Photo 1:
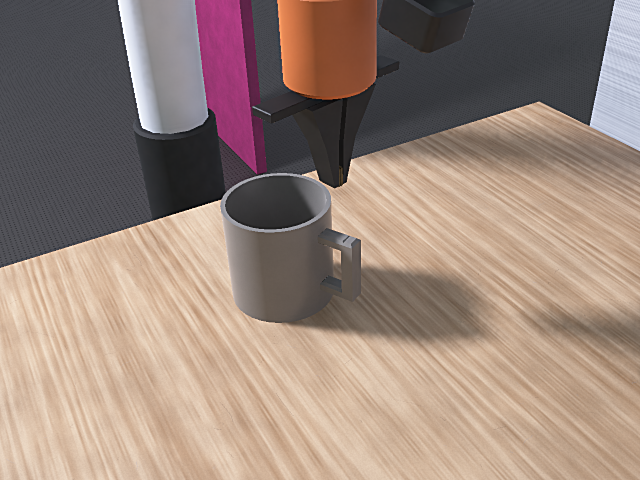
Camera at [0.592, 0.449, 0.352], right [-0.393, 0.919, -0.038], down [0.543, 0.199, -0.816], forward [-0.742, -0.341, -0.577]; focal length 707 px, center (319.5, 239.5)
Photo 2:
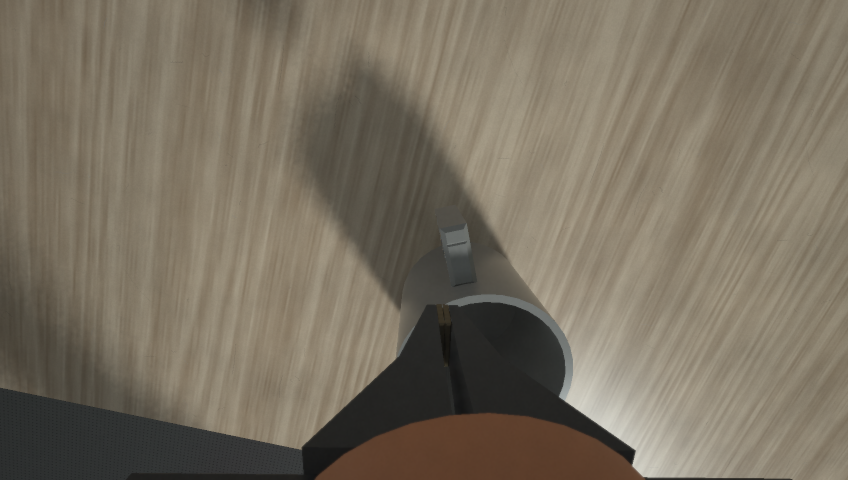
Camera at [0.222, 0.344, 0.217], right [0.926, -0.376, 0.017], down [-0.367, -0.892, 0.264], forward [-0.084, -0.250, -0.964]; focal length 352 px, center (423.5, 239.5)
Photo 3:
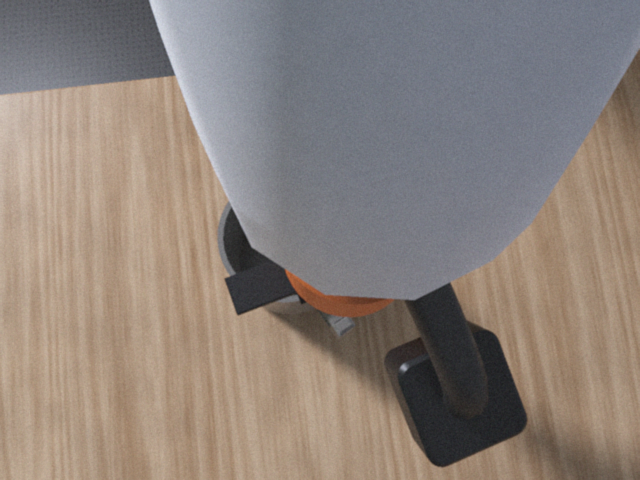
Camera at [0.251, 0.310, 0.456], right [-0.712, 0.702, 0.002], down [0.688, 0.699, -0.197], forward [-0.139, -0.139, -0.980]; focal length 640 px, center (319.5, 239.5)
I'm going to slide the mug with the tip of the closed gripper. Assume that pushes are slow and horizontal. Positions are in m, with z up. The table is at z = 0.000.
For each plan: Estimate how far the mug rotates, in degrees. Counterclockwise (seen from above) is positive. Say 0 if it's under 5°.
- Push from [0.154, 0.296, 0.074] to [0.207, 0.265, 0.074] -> -10
